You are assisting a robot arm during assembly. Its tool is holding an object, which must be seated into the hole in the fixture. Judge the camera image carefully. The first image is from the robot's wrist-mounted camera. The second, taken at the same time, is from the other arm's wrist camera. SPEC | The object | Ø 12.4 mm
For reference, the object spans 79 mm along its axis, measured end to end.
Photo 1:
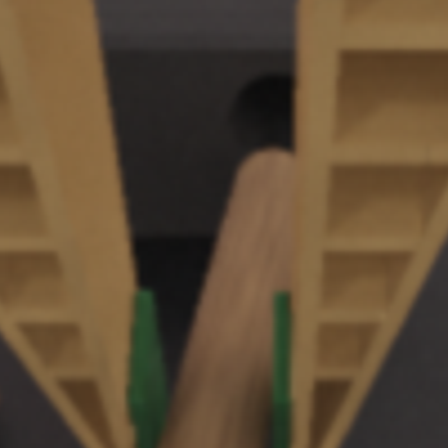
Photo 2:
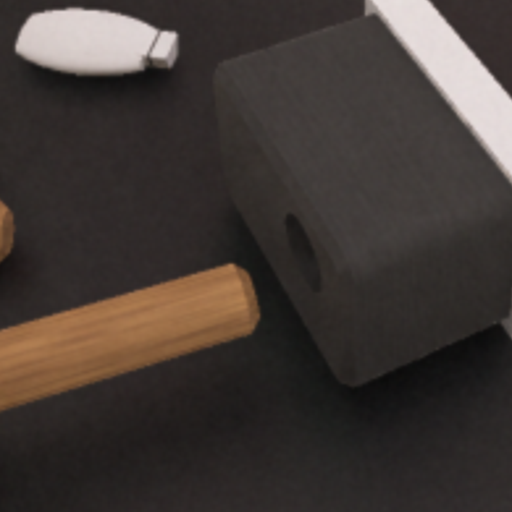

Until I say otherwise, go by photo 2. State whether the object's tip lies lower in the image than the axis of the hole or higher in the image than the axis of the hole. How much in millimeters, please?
lower, 3.4 mm

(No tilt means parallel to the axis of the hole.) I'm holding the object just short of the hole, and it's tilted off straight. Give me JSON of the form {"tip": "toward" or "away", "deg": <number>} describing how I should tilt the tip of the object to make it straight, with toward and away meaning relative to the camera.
{"tip": "away", "deg": 5}

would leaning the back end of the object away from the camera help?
no

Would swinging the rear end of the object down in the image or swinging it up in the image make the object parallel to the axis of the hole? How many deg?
down, 6°

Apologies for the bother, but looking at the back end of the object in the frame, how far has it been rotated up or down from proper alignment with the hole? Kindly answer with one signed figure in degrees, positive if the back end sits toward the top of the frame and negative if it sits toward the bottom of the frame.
+6°

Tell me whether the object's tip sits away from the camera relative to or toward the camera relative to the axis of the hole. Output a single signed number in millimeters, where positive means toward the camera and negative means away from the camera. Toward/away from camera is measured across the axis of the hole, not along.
-4.5

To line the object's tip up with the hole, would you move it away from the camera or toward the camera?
toward
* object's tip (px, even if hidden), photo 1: [277, 180]
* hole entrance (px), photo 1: [276, 118]
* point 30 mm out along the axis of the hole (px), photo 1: [277, 217]
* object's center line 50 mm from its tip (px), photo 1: [228, 383]
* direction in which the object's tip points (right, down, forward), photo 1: [0.13, -0.72, 0.69]
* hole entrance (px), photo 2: [303, 252]
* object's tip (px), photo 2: [252, 295]
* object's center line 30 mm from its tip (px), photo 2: [74, 348]
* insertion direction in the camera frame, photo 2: [0.86, -0.30, 0.41]
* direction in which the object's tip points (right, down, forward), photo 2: [0.92, -0.23, 0.32]
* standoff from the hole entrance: 9.8 mm
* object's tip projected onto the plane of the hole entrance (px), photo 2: [304, 273]
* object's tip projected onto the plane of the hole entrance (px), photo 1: [276, 150]
